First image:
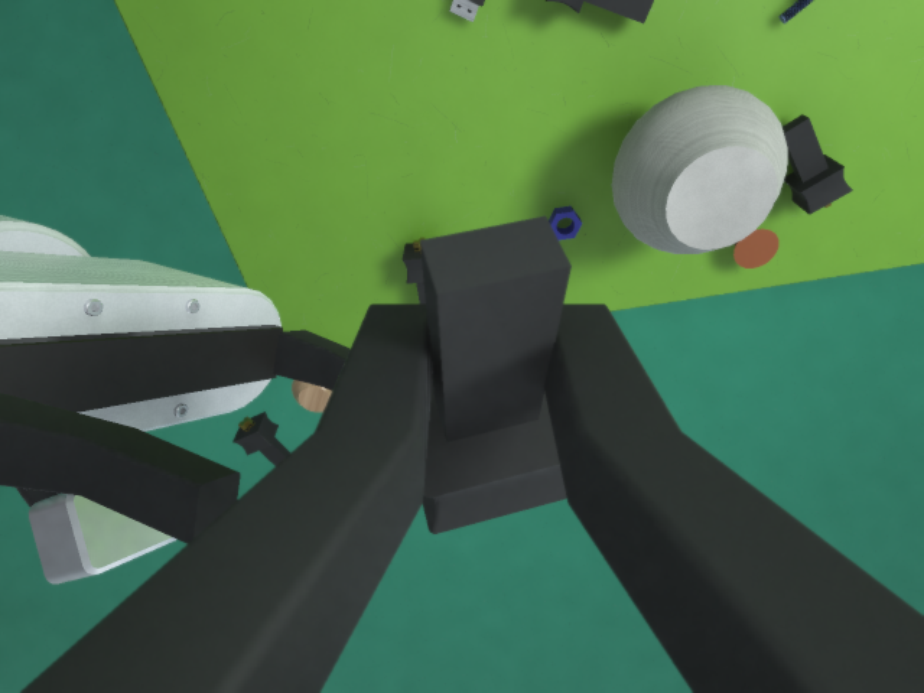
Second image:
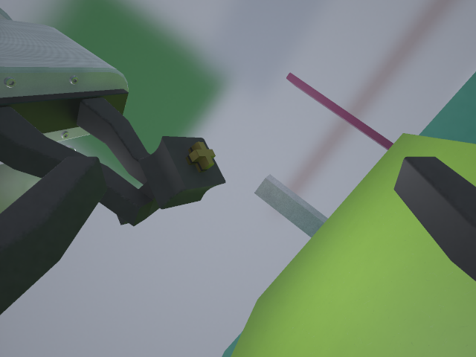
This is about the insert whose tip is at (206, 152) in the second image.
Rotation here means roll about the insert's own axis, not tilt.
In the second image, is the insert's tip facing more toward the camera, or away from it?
Toward
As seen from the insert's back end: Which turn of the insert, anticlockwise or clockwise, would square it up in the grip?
Clockwise
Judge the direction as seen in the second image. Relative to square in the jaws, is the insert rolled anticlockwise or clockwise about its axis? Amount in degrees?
15° clockwise
